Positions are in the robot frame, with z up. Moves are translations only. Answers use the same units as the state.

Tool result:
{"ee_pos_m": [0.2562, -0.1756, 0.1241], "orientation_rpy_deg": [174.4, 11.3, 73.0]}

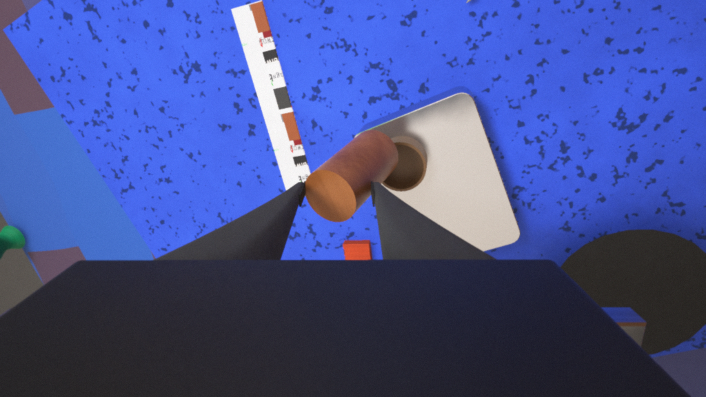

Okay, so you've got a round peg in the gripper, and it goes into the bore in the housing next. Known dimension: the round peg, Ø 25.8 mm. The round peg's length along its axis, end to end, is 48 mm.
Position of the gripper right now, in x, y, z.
[0.2562, -0.1756, 0.1241]
